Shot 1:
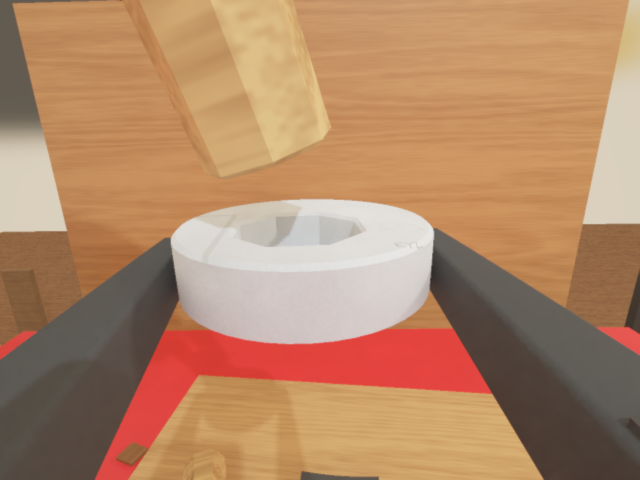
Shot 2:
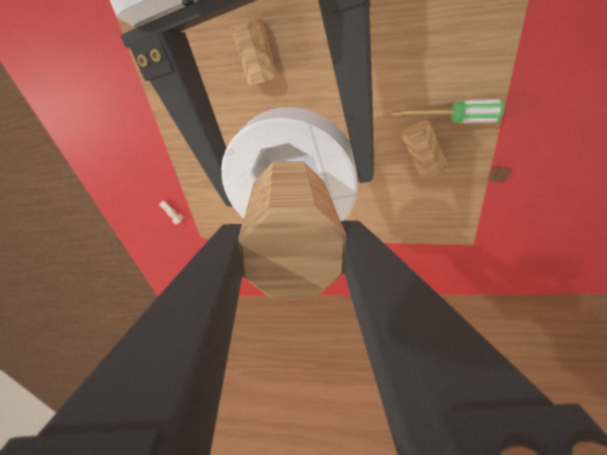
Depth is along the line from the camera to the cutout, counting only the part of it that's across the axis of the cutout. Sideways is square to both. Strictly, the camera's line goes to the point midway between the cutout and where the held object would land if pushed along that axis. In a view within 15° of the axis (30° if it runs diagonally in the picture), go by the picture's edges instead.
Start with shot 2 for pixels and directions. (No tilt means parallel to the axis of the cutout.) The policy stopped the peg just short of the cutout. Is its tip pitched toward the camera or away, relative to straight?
Its tip is pitched away from the camera.
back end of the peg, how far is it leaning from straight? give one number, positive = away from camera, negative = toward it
-18°
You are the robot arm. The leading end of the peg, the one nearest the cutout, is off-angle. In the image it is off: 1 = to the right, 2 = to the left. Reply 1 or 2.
2
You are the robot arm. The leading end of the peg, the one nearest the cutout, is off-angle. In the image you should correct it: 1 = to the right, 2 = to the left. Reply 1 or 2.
1
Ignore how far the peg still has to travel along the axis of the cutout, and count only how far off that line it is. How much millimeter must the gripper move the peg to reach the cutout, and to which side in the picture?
5 mm to the left
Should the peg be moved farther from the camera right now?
Yes
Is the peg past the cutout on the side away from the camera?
No
